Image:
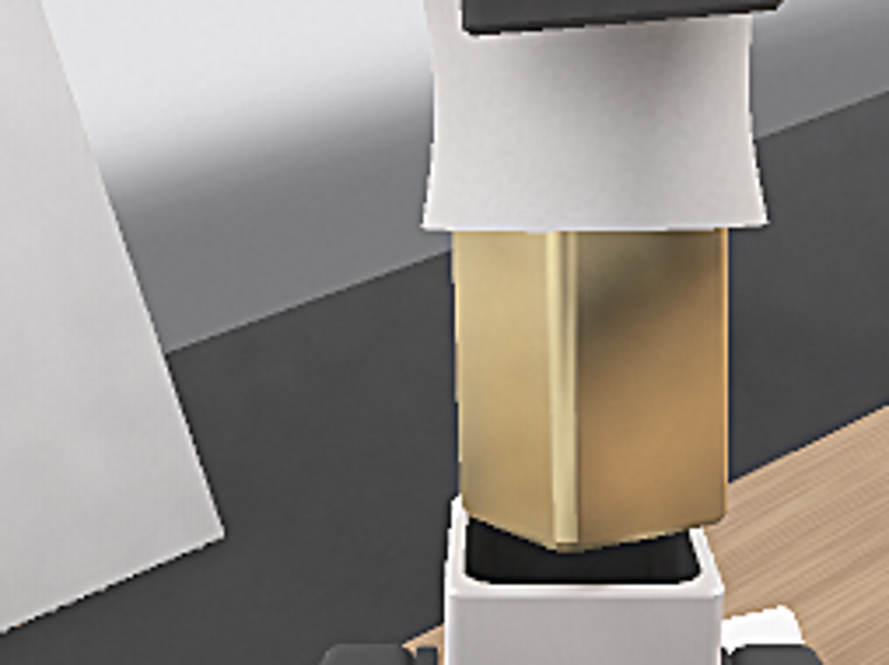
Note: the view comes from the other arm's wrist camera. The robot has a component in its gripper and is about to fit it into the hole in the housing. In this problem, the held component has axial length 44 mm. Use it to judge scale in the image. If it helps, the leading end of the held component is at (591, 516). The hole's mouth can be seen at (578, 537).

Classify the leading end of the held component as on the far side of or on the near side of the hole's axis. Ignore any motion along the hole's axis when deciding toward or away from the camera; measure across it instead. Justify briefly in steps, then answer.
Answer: Leading end at (591, 516), hole at (578, 537)
Gap along the axis ≈ 2.8 mm
Pushed straight in, it lands at (590, 548)
Its miss has a component of 11.2 px to the near side
Scale that way ≈ 4.75 px/mm
Offset = 11.2 / 4.75 = 2.4 mm
Answer: Near side
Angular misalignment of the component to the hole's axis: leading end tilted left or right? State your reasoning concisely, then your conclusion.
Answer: Leading end at (591, 516)
30 mm back along its center line: (585, 139)
If it were straight, that would be at (598, 140)
The difference has a component of 12.5 px left
At about 13.17 px/mm, that's 12.5 / 13.17 = 0.9 mm
Its rear end leans asin(0.9 / 30) = 2° that way, so its leading end points right
Answer: Right
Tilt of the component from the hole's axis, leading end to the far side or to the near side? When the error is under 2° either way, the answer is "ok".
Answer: Near side
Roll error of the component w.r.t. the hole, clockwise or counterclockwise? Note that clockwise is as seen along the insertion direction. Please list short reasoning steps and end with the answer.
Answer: Across its leading end, its midline runs from (508, 531) to (668, 502)
Matched to the hole, that would run from (494, 518) to (688, 514)
So it's rolled about 32° counterclockwise
Answer: Counterclockwise
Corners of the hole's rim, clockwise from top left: (468, 496), (677, 496), (707, 584), (461, 584)
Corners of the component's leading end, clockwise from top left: (459, 511), (613, 485), (730, 521), (565, 554)
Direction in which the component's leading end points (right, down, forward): [0.02, 0.99, 0.14]
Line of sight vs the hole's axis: 68°
